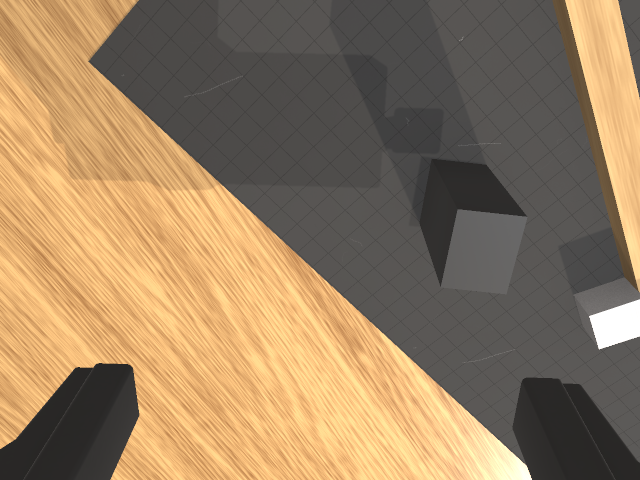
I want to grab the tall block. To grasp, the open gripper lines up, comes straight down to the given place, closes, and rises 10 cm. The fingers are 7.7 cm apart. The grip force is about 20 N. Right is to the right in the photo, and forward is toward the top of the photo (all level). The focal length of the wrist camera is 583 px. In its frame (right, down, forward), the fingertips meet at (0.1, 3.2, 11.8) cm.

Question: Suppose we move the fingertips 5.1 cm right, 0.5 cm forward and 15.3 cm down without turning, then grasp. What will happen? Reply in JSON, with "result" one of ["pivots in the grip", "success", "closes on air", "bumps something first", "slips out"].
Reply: {"result": "closes on air"}
